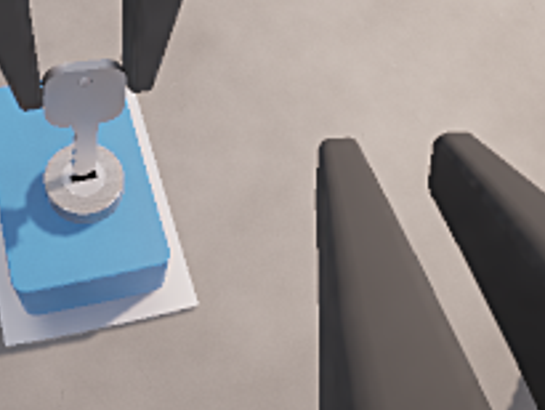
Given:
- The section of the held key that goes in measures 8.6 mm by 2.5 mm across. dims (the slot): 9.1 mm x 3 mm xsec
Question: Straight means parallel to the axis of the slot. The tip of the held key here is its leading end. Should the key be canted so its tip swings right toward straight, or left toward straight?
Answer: Right
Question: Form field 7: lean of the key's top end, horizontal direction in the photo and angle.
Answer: Right, 4°
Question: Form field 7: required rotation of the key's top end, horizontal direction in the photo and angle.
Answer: Left, 4°
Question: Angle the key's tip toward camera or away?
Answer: away
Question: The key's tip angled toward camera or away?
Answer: toward
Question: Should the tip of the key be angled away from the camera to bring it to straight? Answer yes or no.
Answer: yes
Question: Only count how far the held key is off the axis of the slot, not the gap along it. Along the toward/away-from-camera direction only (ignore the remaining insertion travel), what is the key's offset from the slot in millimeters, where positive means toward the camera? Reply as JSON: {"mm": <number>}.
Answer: {"mm": -1.6}
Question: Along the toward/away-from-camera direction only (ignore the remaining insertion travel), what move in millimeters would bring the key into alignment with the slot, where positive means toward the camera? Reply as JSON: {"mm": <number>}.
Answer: {"mm": 1.6}
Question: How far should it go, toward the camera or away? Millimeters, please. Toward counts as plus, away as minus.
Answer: +1.6 mm
